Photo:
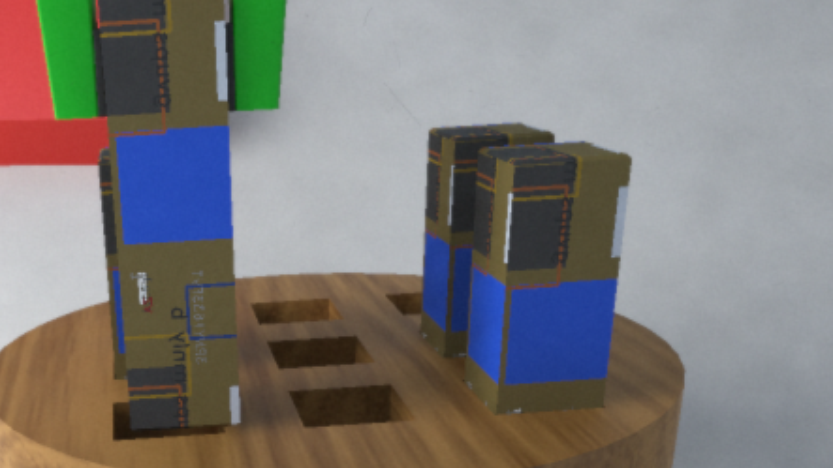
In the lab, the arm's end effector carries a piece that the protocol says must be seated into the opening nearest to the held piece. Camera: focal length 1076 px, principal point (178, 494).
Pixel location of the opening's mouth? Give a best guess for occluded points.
(166, 417)
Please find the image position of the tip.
(185, 413)
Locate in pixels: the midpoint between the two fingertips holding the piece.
(167, 113)
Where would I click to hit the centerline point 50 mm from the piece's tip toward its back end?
(170, 165)
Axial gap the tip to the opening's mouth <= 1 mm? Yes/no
yes
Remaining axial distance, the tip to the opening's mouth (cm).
0.1 cm
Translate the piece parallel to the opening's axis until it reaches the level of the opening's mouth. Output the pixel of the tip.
(185, 416)
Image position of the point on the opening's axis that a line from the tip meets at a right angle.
(166, 414)
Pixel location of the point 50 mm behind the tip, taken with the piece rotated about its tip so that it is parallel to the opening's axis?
(172, 167)
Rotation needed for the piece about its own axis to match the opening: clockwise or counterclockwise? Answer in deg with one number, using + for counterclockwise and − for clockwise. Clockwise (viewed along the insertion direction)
+2.4
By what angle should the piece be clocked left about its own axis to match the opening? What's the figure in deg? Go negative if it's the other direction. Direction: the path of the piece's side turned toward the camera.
-2.4
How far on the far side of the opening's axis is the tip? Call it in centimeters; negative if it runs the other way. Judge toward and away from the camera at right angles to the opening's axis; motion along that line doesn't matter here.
0.0
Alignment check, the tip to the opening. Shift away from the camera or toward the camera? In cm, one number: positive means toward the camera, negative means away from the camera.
0.0
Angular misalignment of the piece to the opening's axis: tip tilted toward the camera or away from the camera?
toward
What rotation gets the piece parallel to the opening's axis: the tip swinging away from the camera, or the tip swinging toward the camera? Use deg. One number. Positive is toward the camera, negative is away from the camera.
-2.6
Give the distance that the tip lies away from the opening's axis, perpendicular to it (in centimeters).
0.4 cm
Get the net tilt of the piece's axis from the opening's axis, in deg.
2.6°
